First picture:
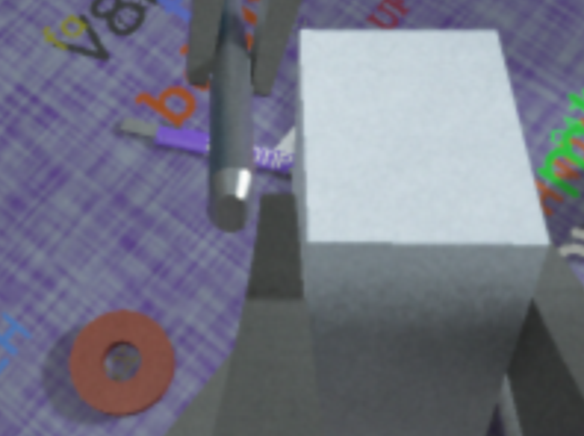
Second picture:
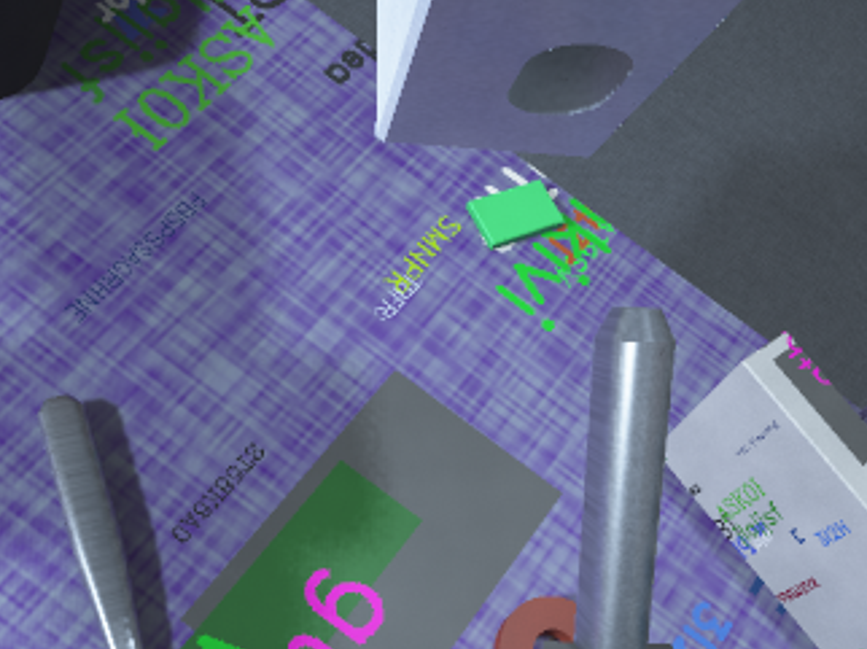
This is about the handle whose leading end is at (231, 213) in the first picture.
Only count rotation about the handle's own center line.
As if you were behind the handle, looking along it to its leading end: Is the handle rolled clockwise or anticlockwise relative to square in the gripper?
clockwise
